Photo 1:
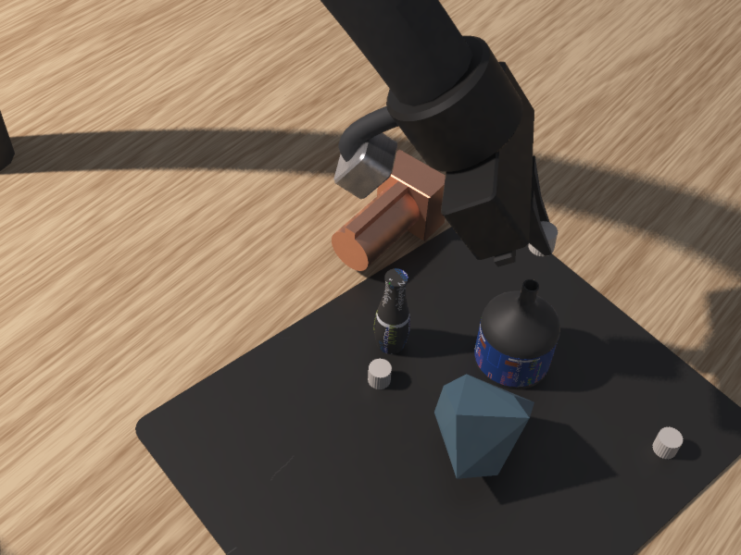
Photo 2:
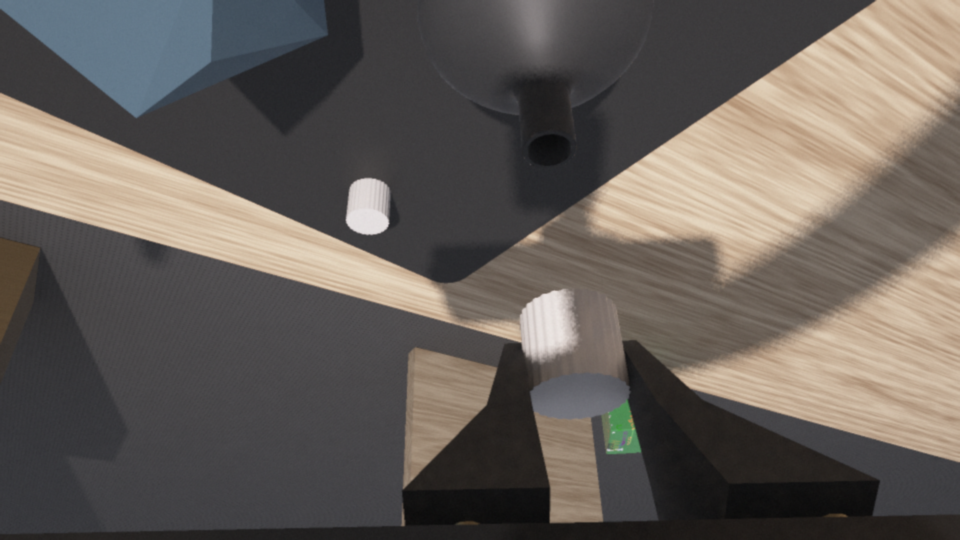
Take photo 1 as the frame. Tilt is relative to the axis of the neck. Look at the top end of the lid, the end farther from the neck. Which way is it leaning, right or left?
Left
